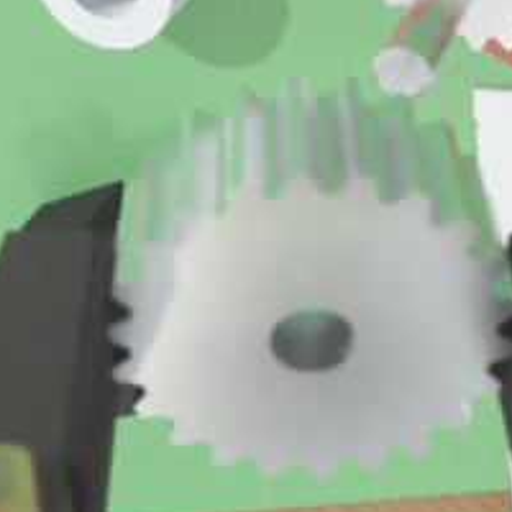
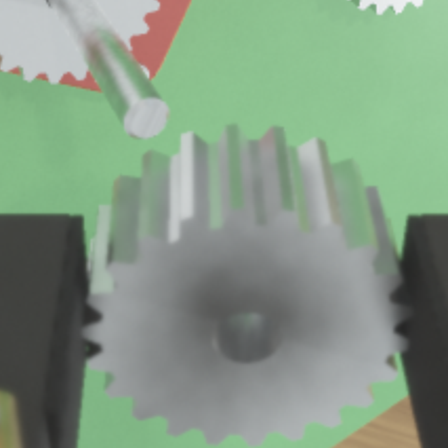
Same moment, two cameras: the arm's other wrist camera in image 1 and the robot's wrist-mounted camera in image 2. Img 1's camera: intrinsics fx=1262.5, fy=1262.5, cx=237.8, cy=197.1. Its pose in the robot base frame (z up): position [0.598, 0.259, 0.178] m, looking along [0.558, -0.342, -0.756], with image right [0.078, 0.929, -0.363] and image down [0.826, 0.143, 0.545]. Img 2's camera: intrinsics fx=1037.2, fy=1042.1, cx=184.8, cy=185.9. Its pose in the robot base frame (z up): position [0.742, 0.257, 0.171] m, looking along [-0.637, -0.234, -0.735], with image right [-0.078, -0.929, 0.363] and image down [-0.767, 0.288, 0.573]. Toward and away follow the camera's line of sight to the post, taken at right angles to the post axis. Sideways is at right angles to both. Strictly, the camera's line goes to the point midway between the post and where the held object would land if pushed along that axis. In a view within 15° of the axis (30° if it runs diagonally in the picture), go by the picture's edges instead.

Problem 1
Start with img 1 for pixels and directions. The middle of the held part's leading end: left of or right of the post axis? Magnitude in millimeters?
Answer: left, 0.5 mm
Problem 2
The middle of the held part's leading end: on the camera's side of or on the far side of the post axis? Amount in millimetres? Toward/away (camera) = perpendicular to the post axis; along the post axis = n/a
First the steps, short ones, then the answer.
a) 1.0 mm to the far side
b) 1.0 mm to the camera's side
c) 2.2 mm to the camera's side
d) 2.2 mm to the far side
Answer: Img 1: leading end at (305, 234), post at (399, 78)
Img 2: leading end at (241, 249), post at (148, 122)
Let g be the gap along the axis, d the offset away from img 1's camera, and s the offset to the right in img 1
s ≈ -0.5 mm
In img 1 it looks 15.9 mm out along the axis: 0.54 g + 0.84 d = 15.9
In img 2 it looks 17.1 mm out along the axis: 0.62 g - 0.54 d - 0.57 s = 17.1
Solving: g = 28.0 mm, d = 1.0 mm
So: a
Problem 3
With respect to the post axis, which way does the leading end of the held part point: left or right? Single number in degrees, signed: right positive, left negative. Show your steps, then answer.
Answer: Leading end at (305, 234)
10 mm back along its center line: (310, 310)
If it were straight, that would be at (266, 303)
The difference has a component of 42.2 px right
At about 12.23 px/mm, that's 42.2 / 12.23 = 3.5 mm
Its tail end leans asin(3.5 / 10) = 20° that way, so its leading end points left
So: -20
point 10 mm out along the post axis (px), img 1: (372, 126)
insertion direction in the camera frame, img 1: [0.36, -0.54, 0.76]
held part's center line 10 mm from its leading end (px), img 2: (245, 312)
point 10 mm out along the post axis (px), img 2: (176, 165)
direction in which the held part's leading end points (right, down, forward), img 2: [0.00, -0.60, 0.80]
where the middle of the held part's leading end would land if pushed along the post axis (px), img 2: (154, 115)
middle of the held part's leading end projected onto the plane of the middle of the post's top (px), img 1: (391, 83)
